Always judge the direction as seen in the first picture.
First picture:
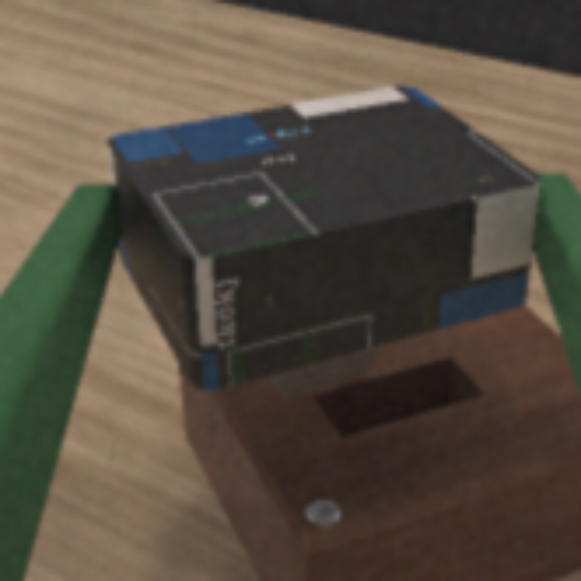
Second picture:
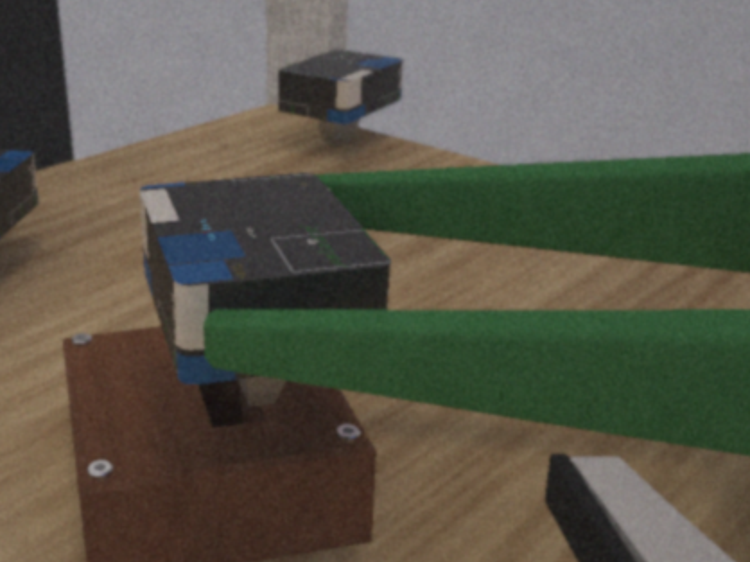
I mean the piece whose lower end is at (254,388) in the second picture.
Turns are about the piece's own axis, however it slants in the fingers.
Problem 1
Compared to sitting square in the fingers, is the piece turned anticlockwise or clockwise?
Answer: anticlockwise
